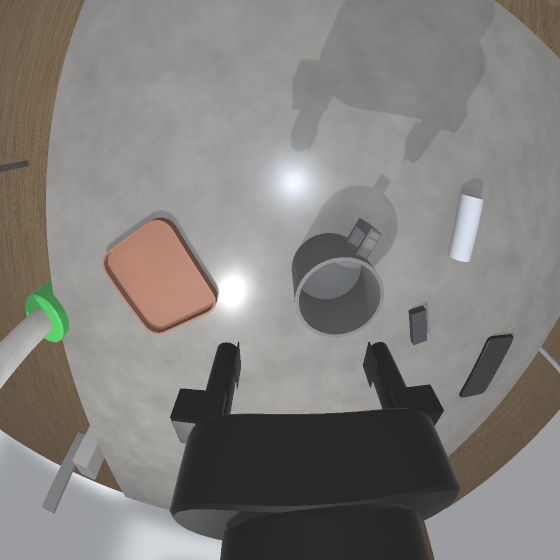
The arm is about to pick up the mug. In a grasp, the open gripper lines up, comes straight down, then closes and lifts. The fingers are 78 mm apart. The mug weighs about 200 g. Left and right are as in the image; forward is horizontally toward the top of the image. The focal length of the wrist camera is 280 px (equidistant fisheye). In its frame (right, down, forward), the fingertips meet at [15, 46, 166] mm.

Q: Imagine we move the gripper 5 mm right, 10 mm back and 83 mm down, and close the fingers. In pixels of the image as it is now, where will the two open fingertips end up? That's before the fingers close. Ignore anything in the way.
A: [257, 301] and [345, 302]

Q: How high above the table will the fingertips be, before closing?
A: 80 mm

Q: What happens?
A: The fingers miss it, and close on air.

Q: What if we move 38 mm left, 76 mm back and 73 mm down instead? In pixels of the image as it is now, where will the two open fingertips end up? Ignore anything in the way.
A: [216, 363] and [295, 365]

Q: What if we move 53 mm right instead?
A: [326, 354] and [436, 348]
